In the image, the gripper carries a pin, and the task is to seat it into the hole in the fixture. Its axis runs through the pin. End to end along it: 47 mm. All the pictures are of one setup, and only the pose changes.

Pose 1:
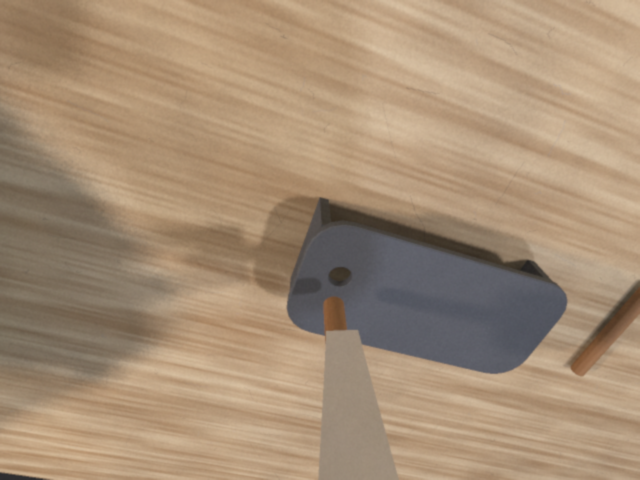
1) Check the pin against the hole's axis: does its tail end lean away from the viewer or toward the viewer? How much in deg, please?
0.0°

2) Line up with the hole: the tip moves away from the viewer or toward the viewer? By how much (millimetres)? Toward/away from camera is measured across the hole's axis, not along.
Toward, 2.0 mm

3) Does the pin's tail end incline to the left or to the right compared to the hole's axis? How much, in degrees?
0.0°
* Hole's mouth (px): (340, 277)
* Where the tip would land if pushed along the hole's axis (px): (331, 283)

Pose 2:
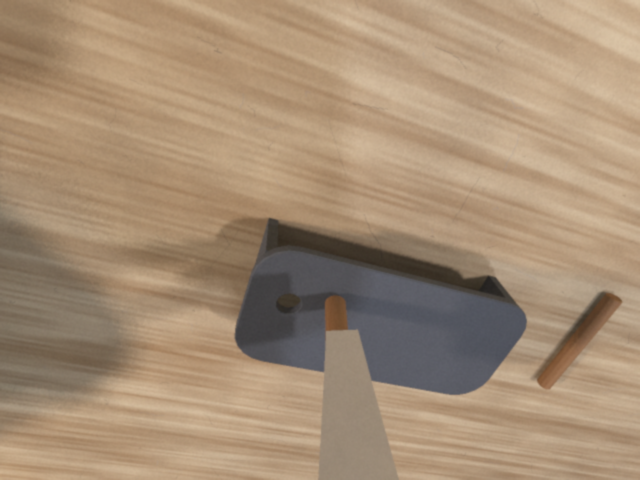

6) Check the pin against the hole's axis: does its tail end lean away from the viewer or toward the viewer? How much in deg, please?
Away, 0.6°

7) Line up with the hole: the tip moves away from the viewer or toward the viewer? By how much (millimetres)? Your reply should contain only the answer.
Away, 0.1 mm

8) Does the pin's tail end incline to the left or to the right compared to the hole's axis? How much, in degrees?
Left, 3.9°
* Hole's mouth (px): (289, 304)
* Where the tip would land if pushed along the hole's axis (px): (334, 299)

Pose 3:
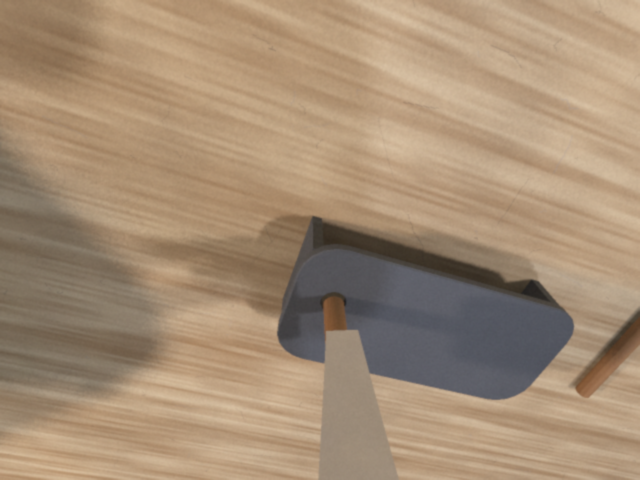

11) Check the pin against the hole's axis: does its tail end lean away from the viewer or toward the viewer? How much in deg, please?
0.0°

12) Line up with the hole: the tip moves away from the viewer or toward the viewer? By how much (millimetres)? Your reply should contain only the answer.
0.0 mm

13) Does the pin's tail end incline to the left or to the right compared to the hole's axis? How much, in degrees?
0.0°
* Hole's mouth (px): (333, 302)
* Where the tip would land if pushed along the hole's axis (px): (333, 302)

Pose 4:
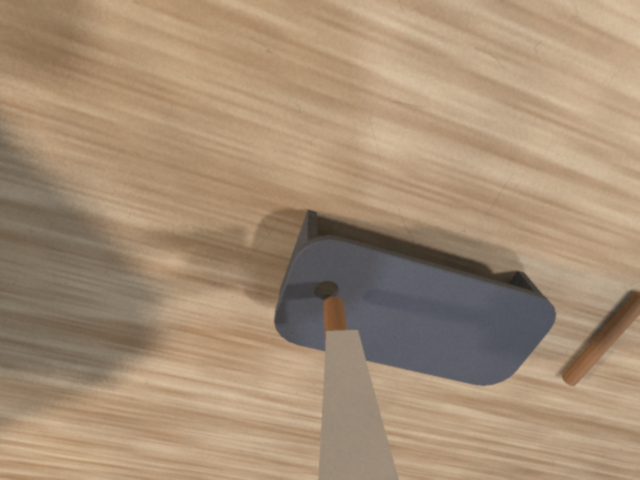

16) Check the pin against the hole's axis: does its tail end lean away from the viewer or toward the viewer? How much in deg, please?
Toward, 0.1°

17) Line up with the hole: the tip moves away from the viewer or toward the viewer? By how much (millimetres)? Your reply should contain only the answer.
Away, 0.9 mm

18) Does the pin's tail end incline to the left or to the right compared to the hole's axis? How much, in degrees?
0.0°
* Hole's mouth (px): (327, 291)
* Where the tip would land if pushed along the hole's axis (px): (332, 288)
